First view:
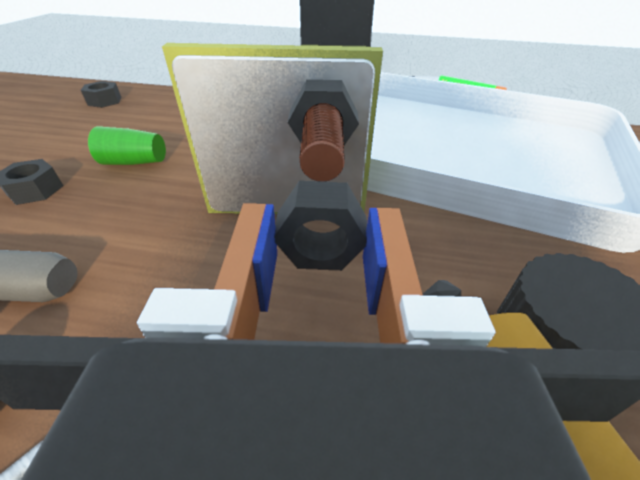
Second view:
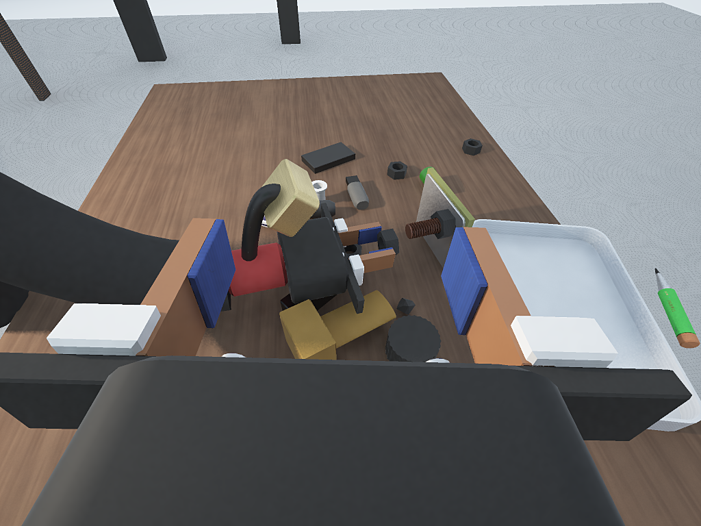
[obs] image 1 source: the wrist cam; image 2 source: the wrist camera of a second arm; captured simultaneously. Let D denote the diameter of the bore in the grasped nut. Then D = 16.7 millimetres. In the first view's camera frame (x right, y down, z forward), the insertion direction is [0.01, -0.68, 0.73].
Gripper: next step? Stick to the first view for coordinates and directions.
Move the grasped nut 0.6 mm left and 10.9 mm closer to the camera. Then guide it straight on.
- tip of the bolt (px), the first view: [321, 163]
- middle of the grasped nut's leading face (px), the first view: [322, 213]
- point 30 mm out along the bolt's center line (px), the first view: [320, 218]
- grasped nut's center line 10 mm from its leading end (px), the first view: [320, 233]
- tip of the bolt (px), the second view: [408, 231]
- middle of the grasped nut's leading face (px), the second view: [394, 242]
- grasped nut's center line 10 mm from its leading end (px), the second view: [384, 244]
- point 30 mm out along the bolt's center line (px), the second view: [380, 237]
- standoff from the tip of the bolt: 14.0 mm
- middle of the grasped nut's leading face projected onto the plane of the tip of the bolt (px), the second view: [406, 239]
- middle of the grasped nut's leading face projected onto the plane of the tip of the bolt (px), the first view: [322, 189]
